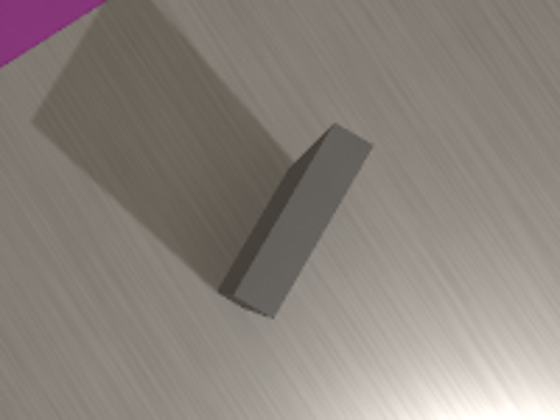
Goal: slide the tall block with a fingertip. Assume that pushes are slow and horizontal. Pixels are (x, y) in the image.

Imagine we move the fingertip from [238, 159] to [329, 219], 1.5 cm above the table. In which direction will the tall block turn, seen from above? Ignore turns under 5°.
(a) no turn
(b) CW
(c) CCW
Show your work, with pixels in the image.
In the image, it goes mostly right.
The center of mass is at [281, 230]. Projected to the push's height, it's at [269, 237].
The push's line passes above the center of mass.
Pushing right, above the center of mass, turns it clockwise.
Answer: b
